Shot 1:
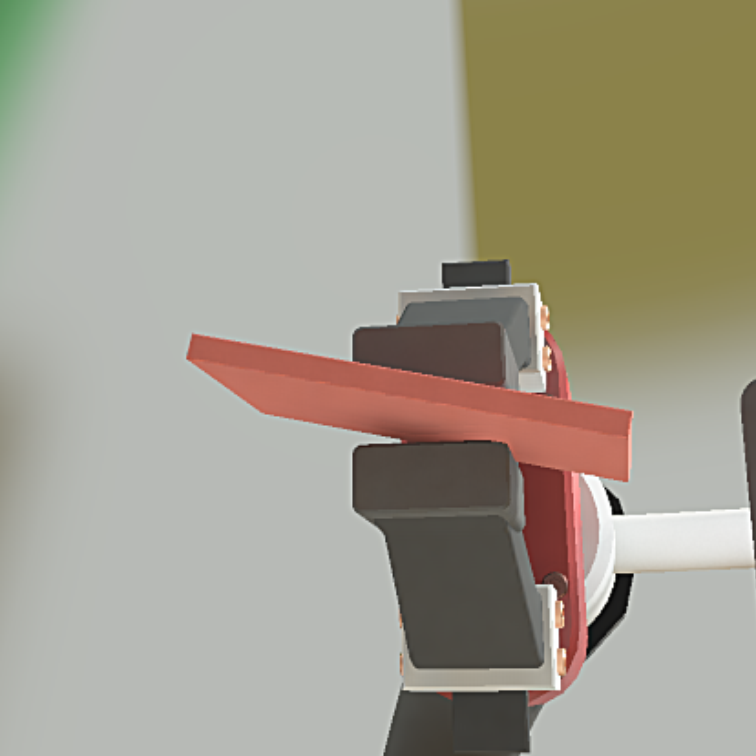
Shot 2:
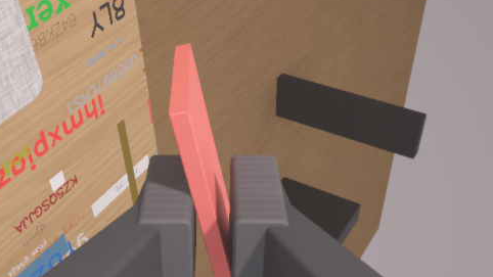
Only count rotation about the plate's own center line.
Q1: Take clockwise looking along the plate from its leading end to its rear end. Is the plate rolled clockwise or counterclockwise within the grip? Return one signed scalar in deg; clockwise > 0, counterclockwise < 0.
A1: +13
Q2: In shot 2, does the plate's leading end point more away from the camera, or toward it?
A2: away
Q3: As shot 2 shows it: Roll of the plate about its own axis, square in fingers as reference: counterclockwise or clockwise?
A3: counterclockwise
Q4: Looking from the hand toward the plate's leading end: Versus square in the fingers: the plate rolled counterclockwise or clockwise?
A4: counterclockwise
